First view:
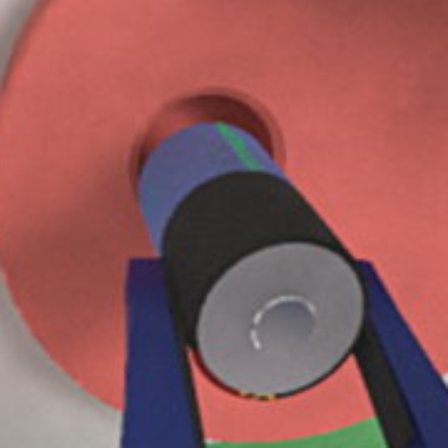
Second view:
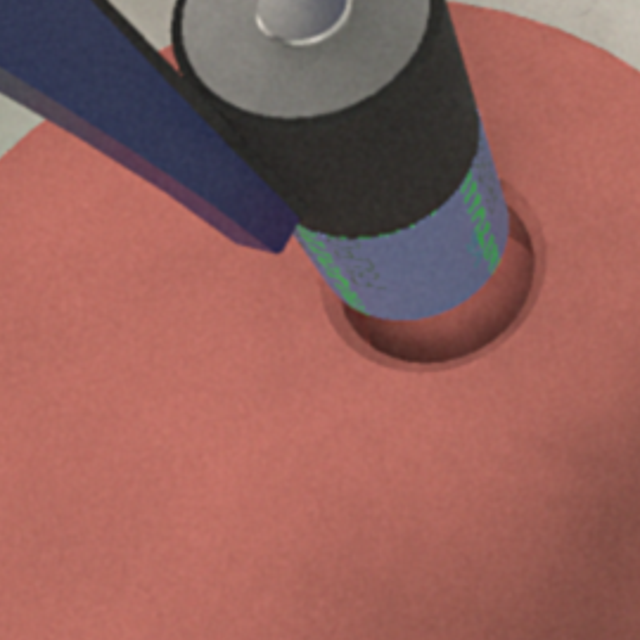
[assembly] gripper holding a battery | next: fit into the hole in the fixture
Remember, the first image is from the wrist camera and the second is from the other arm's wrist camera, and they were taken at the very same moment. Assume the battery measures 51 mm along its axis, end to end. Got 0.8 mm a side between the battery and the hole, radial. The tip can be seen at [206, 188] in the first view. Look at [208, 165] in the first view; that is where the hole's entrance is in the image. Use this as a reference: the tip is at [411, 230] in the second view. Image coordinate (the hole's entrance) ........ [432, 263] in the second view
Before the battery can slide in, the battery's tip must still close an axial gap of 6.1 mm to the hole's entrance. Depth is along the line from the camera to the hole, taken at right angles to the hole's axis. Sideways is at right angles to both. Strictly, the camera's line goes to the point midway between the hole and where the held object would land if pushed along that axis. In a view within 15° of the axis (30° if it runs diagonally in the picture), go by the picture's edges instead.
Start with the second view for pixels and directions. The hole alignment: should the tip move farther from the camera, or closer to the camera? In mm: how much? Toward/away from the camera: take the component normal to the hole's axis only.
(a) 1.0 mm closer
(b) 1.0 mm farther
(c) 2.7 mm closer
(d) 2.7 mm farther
c

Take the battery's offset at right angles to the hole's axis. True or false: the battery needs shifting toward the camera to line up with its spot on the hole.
True

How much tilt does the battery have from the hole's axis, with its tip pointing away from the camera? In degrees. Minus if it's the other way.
2.5

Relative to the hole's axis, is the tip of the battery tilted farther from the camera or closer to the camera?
Farther

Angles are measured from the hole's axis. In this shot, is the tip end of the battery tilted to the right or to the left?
It's tilted to the left.

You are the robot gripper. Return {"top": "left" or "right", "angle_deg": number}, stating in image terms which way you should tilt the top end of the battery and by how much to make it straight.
{"top": "left", "angle_deg": 1.7}
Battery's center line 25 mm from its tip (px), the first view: [238, 244]
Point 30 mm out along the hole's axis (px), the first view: [246, 236]
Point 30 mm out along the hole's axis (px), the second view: [372, 155]
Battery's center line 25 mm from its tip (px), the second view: [367, 138]
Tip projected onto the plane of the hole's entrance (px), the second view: [422, 249]
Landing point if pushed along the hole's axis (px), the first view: [199, 175]

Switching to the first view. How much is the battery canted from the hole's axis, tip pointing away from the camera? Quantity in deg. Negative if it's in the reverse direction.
2.4

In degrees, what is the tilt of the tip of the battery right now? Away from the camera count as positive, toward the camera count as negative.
+2.4°
